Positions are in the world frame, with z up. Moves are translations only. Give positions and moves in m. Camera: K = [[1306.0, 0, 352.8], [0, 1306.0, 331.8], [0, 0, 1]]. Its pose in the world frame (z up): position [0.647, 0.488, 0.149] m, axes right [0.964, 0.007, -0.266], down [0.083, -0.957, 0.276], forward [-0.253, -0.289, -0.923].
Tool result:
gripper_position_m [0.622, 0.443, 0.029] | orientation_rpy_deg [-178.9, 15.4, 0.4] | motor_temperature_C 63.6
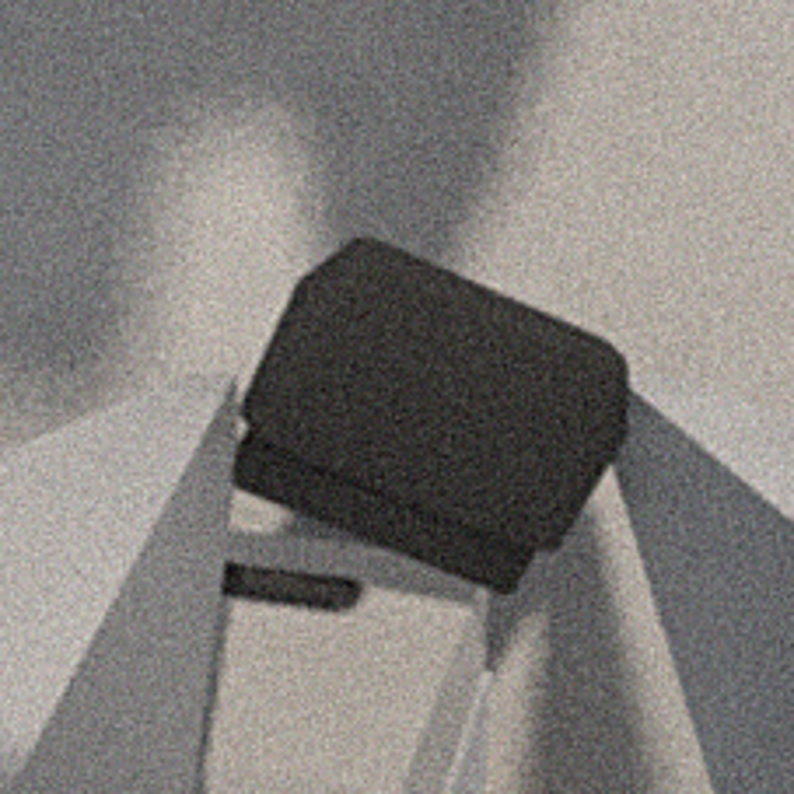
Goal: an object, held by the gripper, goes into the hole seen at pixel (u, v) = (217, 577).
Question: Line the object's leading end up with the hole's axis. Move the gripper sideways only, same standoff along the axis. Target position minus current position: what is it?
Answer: [-0.018, 0.000, -0.003]
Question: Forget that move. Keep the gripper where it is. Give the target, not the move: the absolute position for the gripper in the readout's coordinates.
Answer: [0.622, 0.443, 0.029]
